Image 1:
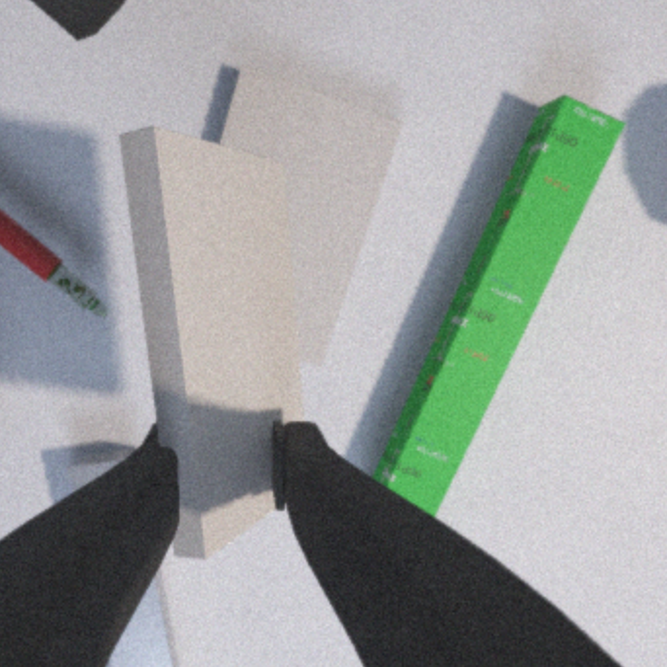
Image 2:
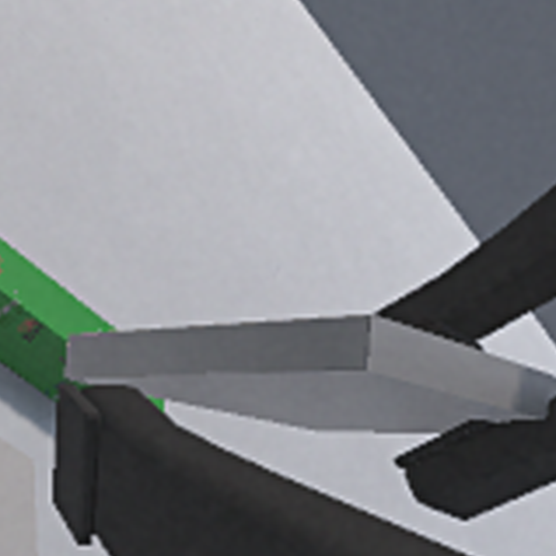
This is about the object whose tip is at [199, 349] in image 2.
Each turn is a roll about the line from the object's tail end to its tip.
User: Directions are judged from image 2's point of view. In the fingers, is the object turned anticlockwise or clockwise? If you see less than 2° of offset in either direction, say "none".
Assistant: Clockwise
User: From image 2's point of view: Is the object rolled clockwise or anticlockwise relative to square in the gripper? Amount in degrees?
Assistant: Clockwise, 29°
